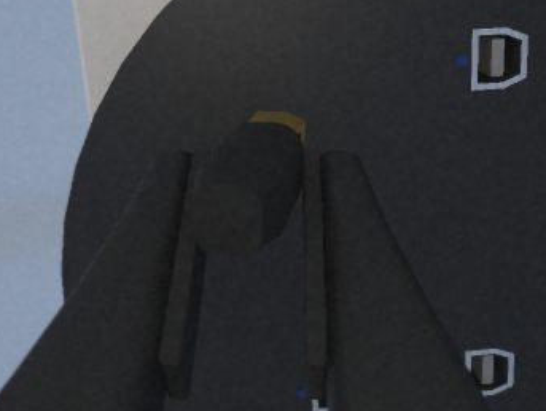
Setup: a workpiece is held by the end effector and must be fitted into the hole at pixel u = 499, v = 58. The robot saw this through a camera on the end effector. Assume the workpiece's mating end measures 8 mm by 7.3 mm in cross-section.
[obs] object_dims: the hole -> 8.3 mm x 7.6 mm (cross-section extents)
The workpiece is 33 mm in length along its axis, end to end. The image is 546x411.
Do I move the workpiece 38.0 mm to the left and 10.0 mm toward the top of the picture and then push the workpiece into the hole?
Not yet. That move goes the wrong way. Tilt the workpiece's back end 15° to the right, pivoting on its tip. Twist it 3° anticlockwise, as seen from its back end. Move the workpiece 38.0 mm to the right and 10.0 mm toward the top of the picture. Then slide it straight in.
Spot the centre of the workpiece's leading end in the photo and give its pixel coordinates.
x=281, y=136
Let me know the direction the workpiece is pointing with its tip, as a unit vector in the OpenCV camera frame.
[0.16, -0.28, 0.95]
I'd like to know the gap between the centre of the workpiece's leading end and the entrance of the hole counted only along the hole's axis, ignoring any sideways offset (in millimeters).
10.1 mm
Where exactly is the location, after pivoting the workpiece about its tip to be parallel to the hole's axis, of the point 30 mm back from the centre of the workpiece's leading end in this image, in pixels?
x=302, y=208
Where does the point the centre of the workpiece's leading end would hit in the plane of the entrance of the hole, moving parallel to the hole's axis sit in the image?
x=277, y=120
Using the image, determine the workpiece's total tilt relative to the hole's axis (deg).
15°
